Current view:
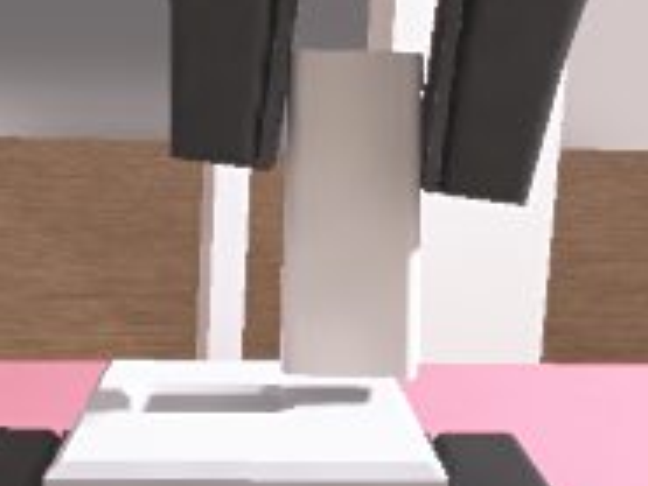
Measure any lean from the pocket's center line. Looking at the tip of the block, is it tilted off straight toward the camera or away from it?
Toward

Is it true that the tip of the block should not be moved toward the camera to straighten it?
Yes

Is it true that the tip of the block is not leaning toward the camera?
No

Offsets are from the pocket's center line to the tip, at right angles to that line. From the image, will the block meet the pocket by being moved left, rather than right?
Yes

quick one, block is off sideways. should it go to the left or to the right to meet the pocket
to the left

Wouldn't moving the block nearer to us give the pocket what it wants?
Yes

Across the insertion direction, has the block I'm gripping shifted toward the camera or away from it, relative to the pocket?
It has shifted away from the camera.
